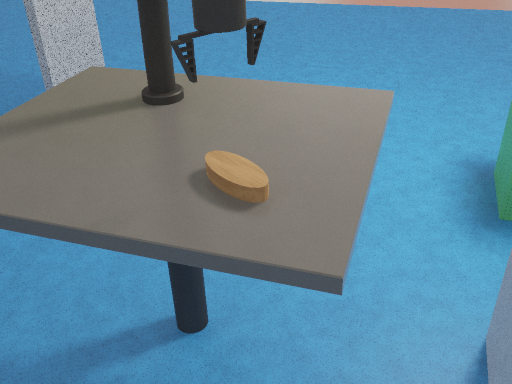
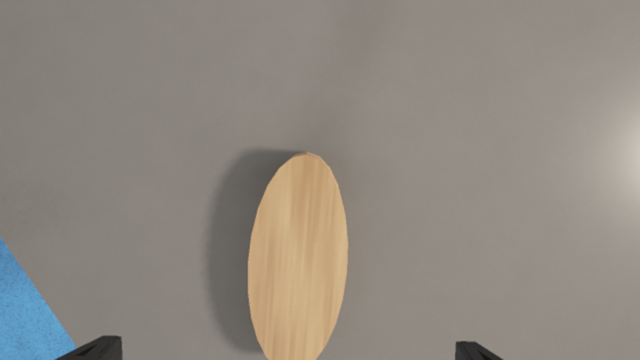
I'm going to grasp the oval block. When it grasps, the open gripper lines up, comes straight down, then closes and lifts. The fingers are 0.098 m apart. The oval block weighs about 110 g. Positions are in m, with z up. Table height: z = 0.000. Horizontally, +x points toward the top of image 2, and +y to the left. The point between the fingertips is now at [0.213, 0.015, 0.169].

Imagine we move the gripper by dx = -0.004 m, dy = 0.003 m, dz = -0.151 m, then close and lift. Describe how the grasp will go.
It's held firmly, and lifts cleanly.

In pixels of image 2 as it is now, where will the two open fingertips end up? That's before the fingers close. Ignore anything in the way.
[227, 233] and [379, 235]

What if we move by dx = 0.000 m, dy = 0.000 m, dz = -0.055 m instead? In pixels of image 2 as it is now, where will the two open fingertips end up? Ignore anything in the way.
[183, 282] and [415, 286]

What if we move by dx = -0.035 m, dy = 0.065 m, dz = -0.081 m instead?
[72, 329] and [269, 332]
